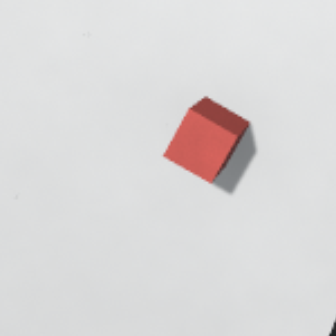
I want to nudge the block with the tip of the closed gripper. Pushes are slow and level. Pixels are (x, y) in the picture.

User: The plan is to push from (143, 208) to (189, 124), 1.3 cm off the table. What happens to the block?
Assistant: It slides, and turns clockwise by about 55° (seen from above).
